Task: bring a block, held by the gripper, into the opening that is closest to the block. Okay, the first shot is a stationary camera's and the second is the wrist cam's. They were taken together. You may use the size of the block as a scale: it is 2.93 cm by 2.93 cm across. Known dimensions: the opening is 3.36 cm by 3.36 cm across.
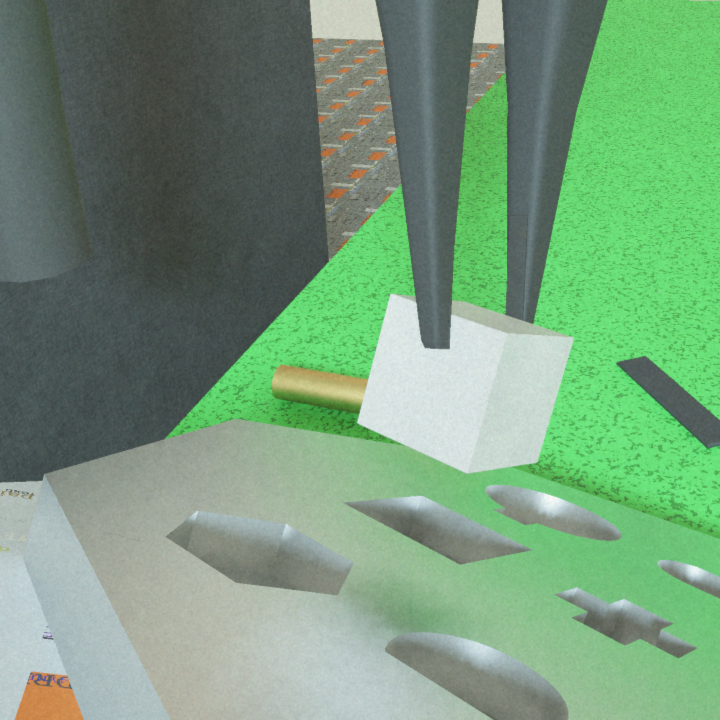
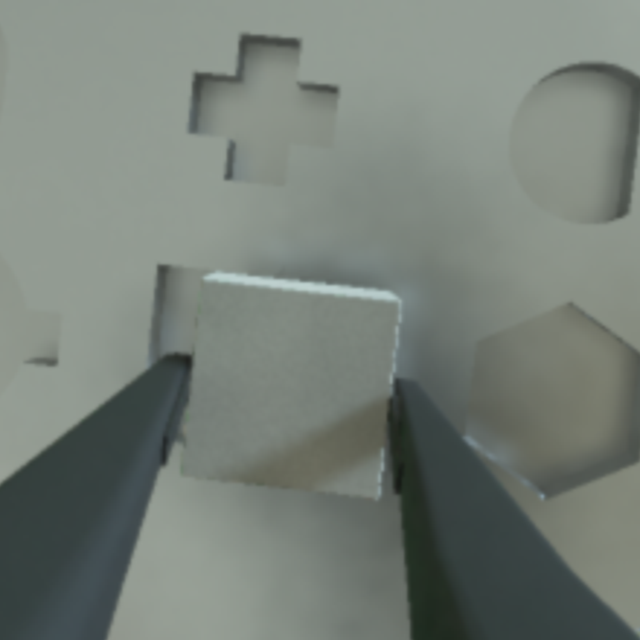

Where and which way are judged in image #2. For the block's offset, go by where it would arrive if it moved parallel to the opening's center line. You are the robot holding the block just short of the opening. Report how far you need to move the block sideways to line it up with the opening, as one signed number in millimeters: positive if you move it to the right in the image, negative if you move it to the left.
-13 mm

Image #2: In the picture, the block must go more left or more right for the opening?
More left

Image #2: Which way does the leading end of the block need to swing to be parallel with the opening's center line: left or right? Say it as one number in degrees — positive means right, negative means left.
3

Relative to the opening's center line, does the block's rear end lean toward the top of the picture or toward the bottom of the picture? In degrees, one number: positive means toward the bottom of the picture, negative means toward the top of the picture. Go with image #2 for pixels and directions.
0

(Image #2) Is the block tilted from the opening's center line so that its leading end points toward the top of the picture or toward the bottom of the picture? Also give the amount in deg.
0°

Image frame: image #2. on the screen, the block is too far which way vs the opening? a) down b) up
b

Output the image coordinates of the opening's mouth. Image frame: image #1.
[439, 526]

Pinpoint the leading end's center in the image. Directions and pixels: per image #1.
[448, 443]

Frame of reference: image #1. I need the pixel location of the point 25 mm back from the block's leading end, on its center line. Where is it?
[478, 334]

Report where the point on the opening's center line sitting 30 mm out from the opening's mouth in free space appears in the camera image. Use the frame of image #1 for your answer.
[476, 405]

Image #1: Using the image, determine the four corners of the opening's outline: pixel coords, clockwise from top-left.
[342, 502], [422, 495], [533, 550], [460, 564]

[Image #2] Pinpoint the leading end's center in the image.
[292, 367]

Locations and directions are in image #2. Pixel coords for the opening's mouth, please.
[234, 361]

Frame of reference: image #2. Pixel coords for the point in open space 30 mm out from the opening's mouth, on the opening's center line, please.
[213, 380]

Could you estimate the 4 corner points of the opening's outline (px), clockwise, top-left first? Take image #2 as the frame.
[157, 263], [333, 284], [312, 460], [138, 437]

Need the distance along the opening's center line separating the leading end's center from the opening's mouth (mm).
22 mm

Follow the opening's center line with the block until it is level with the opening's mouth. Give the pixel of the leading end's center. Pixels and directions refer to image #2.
[300, 355]

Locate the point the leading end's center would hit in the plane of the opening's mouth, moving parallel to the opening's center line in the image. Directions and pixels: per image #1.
[419, 535]

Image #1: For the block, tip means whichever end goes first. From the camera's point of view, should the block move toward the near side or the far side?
Toward the far side.

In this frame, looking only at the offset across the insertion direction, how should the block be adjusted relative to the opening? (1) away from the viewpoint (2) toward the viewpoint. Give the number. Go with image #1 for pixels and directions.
1
